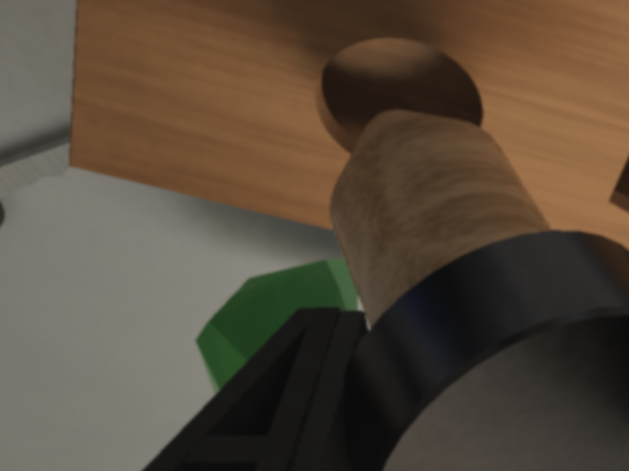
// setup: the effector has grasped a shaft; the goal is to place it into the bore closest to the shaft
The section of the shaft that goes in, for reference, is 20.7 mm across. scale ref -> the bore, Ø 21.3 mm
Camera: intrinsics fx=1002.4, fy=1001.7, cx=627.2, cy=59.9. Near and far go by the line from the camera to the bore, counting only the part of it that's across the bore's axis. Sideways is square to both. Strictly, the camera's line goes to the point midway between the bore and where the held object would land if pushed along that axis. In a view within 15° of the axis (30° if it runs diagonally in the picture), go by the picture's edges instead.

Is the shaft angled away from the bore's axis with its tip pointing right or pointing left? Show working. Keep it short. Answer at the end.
Tip at (391, 133)
30 mm back along its center line: (473, 297)
If it were straight, that would be at (331, 322)
The difference has a component of 128.2 px right
At about 10.09 px/mm, that's 128.2 / 10.09 = 12.7 mm
Its rear end leans asin(12.7 / 30) = 25° that way, so its tip points left
Answer: left
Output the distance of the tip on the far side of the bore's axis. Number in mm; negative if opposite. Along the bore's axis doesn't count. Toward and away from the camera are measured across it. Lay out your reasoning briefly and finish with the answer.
Tip at (391, 133), bore at (399, 107)
Gap along the axis ≈ 5.5 mm
Pushed straight in, it lands at (399, 107)
Its miss has a component of 0.8 px to the near side
Scale that way ≈ 6.14 px/mm
Offset = 0.8 / 6.14 = 0.1 mm
Answer: -0.1
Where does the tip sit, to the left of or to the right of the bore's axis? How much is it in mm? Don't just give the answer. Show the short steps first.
Tip at (391, 133), bore at (399, 107)
Gap along the axis ≈ 5.5 mm
Pushed straight in, it lands at (399, 107)
Its miss has a component of 0.4 px left
Scale that way ≈ 7.97 px/mm
Offset = 0.4 / 7.97 = 0.1 mm
Answer: left, 0.1 mm
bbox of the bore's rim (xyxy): [315, 38, 482, 171]
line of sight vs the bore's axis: 39°
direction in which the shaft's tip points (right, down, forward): [-0.45, -0.50, 0.74]
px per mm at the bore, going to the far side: 6.1
